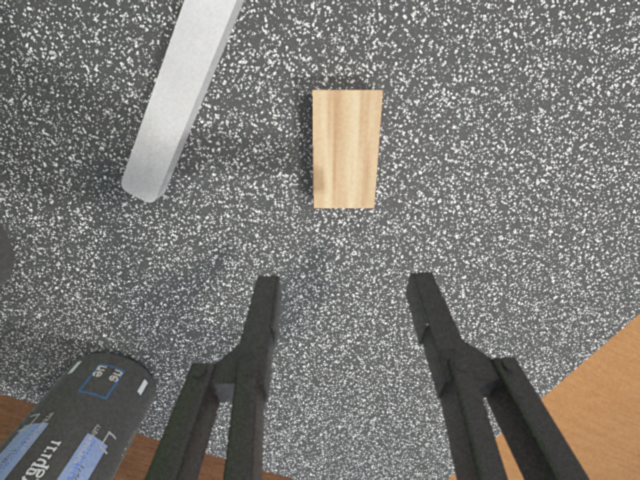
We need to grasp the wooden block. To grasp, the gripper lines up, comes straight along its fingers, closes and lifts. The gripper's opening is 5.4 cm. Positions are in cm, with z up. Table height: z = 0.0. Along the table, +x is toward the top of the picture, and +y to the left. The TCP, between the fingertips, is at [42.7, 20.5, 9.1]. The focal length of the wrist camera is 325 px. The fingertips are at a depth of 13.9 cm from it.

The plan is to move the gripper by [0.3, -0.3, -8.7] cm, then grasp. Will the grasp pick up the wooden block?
No

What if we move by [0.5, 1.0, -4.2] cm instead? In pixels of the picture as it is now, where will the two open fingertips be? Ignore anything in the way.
[270, 234] and [371, 232]

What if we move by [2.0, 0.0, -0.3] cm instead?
[279, 239] and [411, 237]

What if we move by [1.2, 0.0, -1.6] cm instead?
[283, 243] and [401, 241]

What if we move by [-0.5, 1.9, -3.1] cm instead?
[251, 261] and [355, 259]
